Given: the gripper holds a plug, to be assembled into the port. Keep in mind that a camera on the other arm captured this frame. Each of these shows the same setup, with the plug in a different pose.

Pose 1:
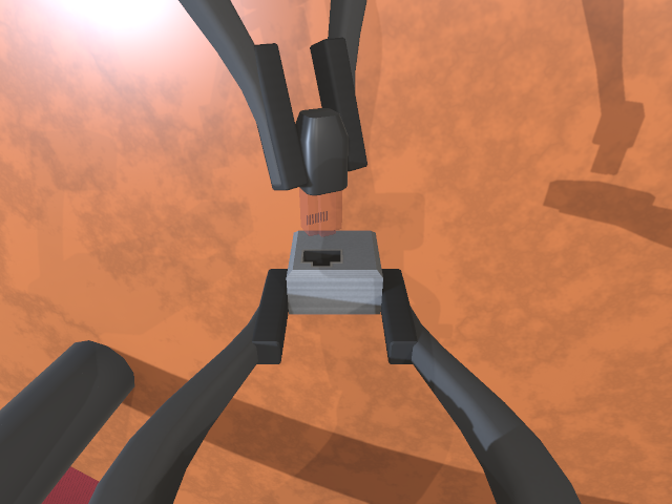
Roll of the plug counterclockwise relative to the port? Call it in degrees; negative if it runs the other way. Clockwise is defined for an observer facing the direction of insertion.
26.5

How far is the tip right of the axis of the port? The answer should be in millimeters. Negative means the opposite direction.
0

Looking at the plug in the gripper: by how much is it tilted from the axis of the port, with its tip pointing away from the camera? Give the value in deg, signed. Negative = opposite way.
0.0
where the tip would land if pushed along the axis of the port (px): [321, 248]
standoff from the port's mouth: 8 mm

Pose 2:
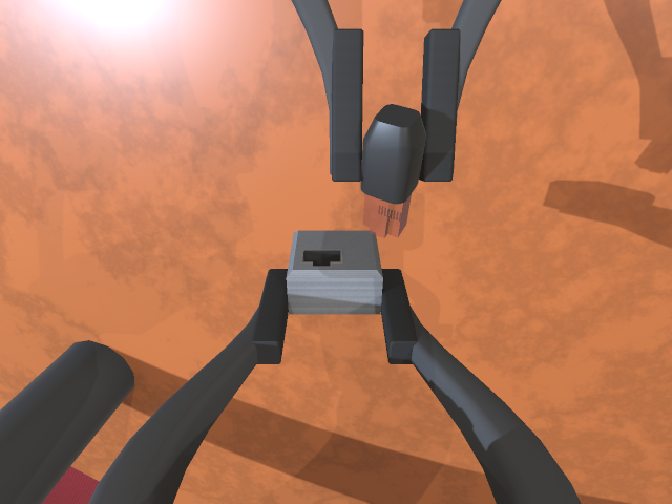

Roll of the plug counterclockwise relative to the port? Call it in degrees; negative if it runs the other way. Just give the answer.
-29.2

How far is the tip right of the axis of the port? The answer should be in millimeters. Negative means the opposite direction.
20

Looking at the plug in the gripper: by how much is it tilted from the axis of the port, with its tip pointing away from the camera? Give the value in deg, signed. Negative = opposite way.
14.9
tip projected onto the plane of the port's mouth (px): [382, 259]
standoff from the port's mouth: 12 mm

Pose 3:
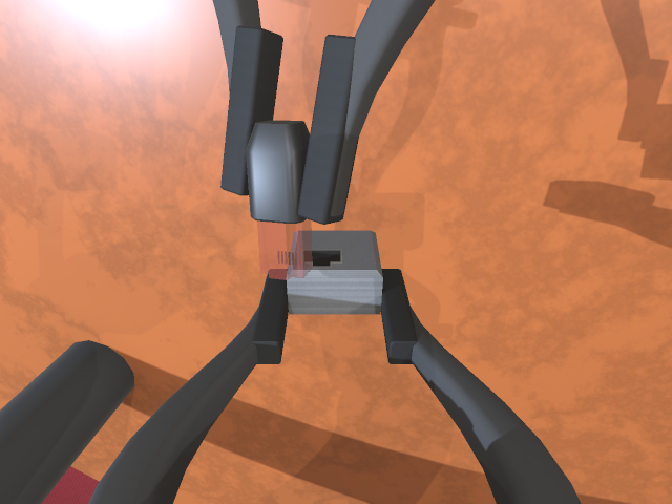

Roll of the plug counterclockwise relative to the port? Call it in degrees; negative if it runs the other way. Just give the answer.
-16.1

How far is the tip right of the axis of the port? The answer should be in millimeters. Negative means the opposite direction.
-10

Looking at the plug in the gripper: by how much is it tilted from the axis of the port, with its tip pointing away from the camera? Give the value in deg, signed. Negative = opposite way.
-10.6
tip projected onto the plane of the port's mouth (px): [289, 309]
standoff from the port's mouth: 12 mm

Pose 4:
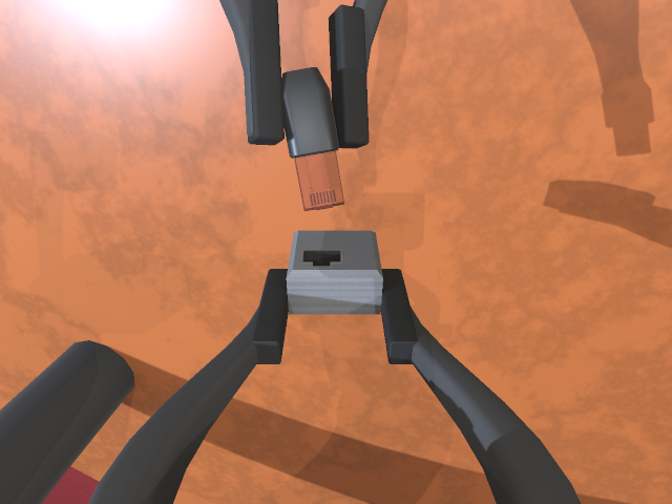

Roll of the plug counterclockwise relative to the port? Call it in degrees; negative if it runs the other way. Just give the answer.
3.5

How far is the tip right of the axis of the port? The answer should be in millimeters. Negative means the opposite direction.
1

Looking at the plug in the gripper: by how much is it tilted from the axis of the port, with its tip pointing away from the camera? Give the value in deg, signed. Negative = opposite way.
-18.6
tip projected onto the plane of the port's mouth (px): [325, 265]
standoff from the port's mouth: 20 mm

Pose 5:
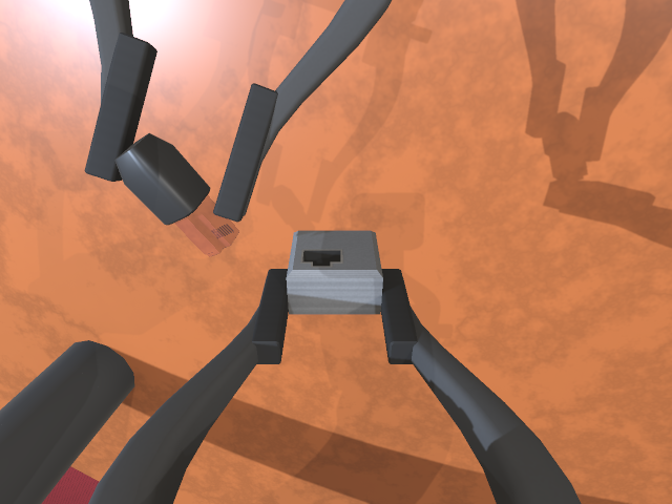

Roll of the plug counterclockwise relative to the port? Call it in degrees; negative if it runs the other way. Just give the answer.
-17.5

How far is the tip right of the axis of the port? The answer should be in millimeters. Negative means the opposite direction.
-31
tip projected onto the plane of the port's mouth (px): [225, 263]
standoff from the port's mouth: 7 mm

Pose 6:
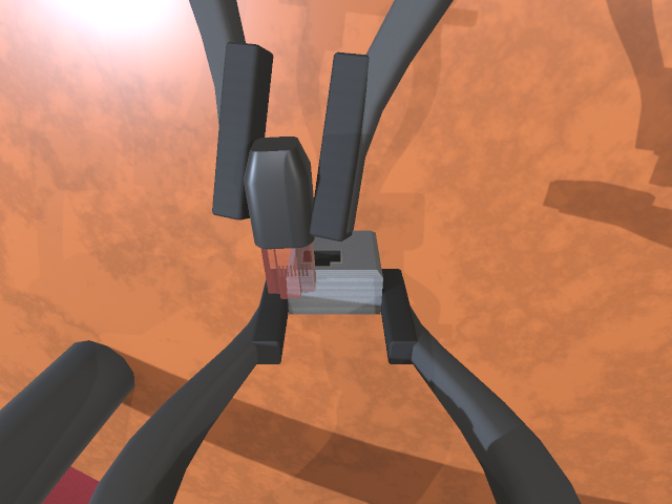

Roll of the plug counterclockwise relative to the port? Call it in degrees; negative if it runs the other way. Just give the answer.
-0.2

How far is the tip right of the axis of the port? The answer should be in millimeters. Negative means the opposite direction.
-9

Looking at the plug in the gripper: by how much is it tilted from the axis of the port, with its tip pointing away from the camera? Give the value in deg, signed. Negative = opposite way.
0.0
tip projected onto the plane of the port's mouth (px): [294, 315]
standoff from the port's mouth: 10 mm
